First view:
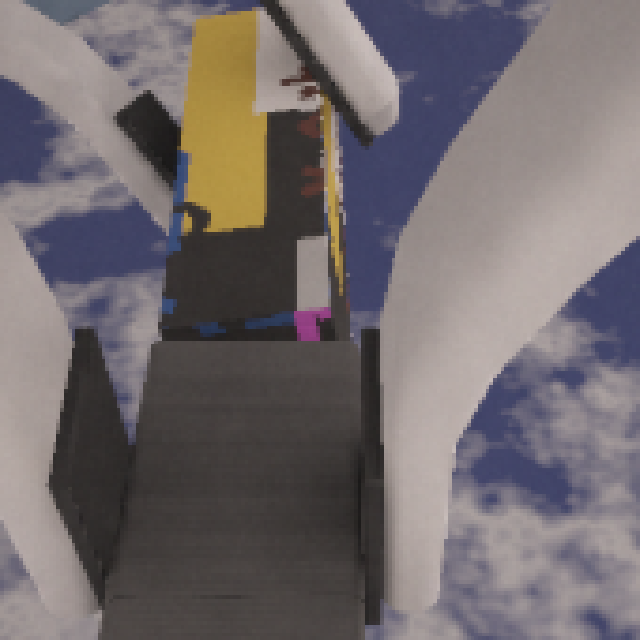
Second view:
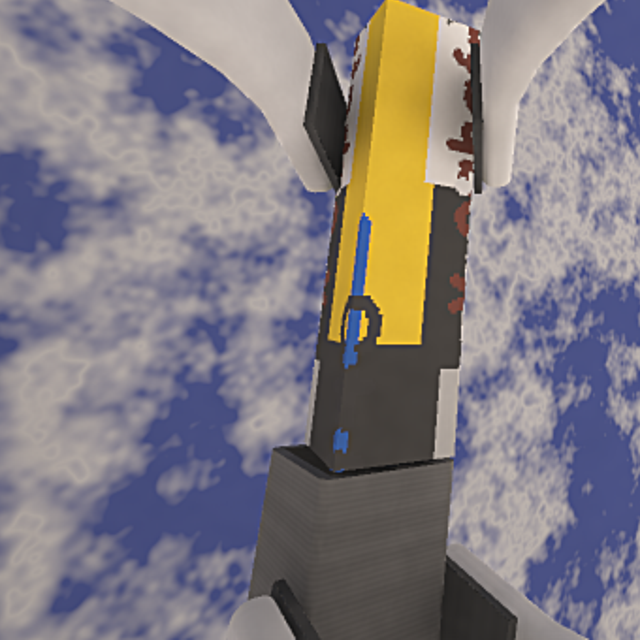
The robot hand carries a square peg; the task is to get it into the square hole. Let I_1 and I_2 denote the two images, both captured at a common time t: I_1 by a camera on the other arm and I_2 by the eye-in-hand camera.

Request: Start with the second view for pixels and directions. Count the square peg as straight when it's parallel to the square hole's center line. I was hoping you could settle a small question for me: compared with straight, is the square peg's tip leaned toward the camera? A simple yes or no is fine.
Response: No

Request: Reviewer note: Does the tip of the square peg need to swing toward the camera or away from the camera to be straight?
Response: The tip needs to swing 2° toward the camera.

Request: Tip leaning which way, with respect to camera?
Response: Away from the camera.

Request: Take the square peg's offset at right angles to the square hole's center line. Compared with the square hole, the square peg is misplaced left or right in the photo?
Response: Right

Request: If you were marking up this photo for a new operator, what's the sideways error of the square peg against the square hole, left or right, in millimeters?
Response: Right, 1 mm

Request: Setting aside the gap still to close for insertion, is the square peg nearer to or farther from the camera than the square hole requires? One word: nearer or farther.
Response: nearer

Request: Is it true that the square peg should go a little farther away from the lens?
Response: Yes

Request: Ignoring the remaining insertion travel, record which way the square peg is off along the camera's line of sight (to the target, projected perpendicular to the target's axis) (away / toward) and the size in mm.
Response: Toward, 2 mm
